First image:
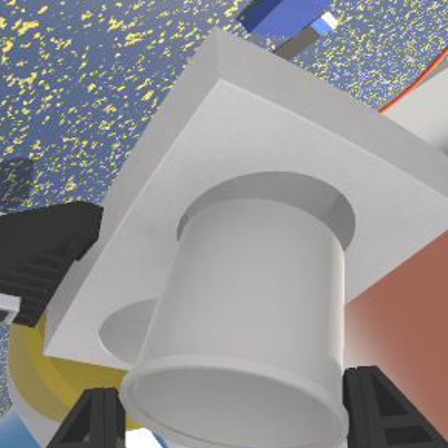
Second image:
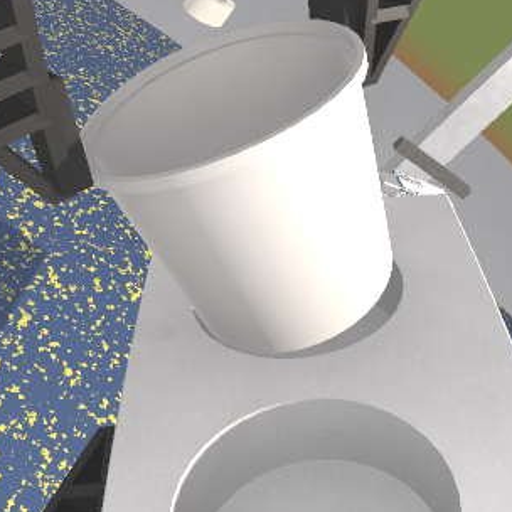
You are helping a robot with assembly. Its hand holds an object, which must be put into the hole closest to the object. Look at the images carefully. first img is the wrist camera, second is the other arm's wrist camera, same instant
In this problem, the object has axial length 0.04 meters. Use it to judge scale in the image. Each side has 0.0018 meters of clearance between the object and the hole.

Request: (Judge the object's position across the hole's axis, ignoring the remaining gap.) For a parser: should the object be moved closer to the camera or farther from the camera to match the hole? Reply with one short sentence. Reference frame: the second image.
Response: It should be moved farther from the camera.
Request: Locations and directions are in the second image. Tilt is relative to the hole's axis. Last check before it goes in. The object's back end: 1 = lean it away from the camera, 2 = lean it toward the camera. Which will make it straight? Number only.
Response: 1
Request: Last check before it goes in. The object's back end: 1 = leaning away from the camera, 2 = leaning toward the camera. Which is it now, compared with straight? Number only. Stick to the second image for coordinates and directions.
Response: 2
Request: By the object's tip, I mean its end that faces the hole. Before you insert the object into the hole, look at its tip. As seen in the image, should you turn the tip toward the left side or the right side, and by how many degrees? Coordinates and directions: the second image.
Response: The left side, 11.8 degrees
